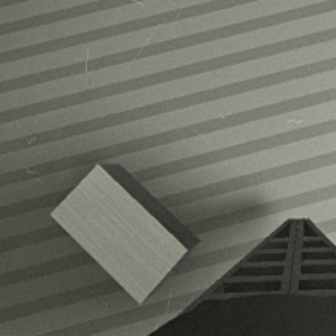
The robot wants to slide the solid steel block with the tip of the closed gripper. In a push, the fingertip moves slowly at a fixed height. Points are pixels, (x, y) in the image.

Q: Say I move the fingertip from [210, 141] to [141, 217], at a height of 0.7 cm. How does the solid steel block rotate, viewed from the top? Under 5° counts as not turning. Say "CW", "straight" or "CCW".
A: straight
